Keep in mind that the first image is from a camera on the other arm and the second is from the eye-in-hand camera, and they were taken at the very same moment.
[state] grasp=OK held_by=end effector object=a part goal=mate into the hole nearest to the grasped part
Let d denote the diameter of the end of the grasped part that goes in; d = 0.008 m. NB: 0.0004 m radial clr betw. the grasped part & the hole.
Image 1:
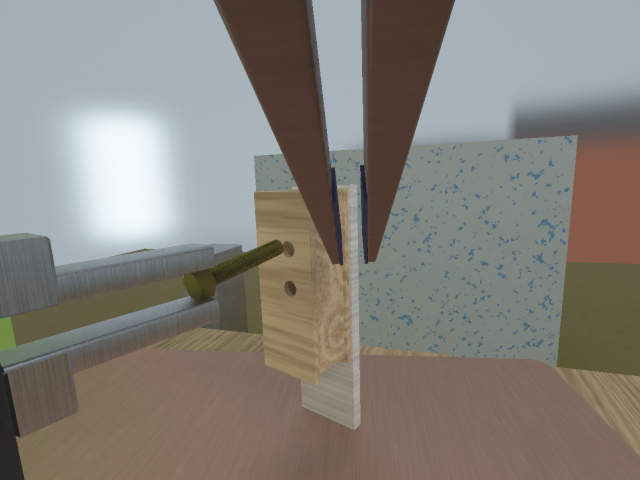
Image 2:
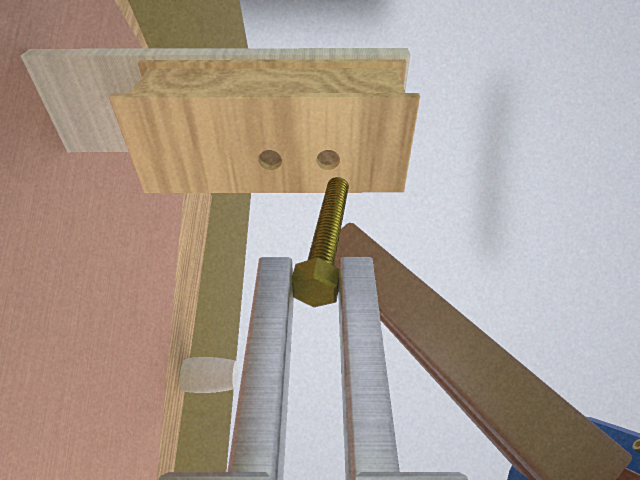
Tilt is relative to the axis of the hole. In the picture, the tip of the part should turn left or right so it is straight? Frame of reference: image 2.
left
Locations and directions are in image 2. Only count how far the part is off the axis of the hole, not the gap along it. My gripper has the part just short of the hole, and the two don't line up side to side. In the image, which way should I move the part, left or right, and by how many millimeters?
Left, 3.2 mm
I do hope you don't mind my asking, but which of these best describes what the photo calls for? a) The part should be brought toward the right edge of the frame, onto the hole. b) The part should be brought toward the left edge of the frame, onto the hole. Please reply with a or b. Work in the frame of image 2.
b
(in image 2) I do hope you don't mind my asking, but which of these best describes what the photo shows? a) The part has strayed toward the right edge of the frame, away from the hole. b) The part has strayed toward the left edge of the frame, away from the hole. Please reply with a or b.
a
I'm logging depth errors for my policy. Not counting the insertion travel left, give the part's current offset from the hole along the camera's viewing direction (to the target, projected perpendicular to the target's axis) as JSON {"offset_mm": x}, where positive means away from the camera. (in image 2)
{"offset_mm": 3.8}
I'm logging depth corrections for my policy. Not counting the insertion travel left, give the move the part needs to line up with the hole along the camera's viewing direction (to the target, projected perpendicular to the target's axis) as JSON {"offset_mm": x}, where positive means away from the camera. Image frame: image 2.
{"offset_mm": -3.8}
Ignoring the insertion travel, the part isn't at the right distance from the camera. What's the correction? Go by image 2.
Bring it closer to the camera.
